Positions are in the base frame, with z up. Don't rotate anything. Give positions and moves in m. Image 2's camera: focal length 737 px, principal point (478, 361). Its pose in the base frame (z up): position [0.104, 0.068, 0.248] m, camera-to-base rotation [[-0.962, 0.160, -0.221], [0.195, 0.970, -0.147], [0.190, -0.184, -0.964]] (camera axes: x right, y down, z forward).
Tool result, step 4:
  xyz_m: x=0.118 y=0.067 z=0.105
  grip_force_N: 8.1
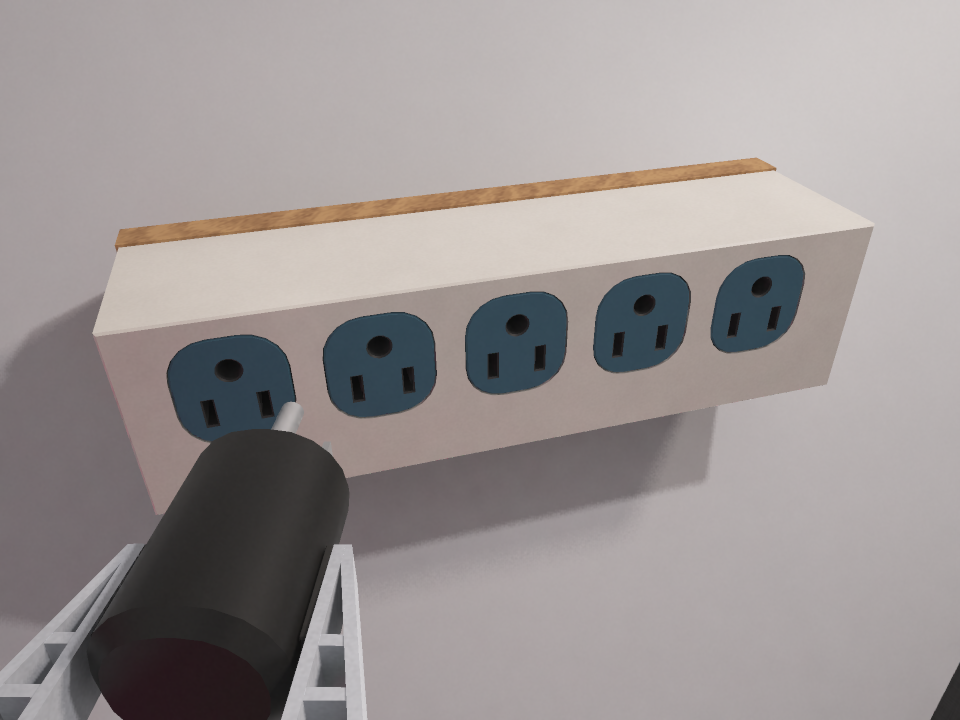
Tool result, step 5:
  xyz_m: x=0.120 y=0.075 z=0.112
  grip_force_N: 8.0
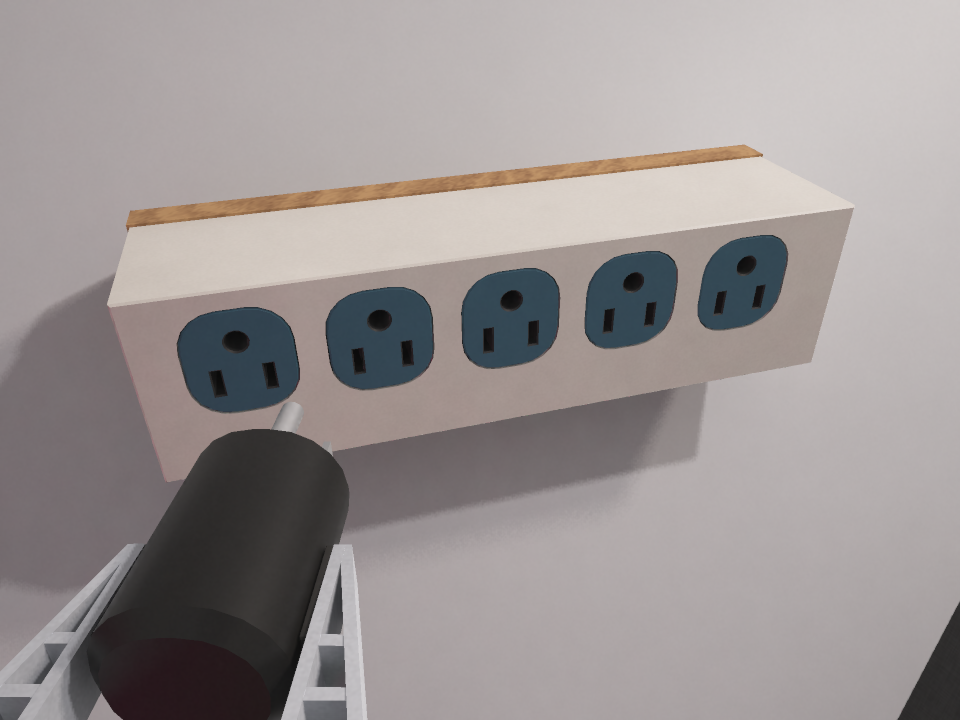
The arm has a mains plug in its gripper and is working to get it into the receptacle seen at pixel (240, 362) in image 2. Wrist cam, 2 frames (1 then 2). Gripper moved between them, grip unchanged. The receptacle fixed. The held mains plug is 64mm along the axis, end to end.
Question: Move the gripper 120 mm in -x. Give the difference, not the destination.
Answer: x=-0.120 y=0.000 z=0.000

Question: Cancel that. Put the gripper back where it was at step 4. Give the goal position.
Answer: x=0.118 y=0.067 z=0.105

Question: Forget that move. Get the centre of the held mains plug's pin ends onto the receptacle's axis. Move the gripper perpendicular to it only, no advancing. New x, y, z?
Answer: x=0.131 y=0.074 z=0.113
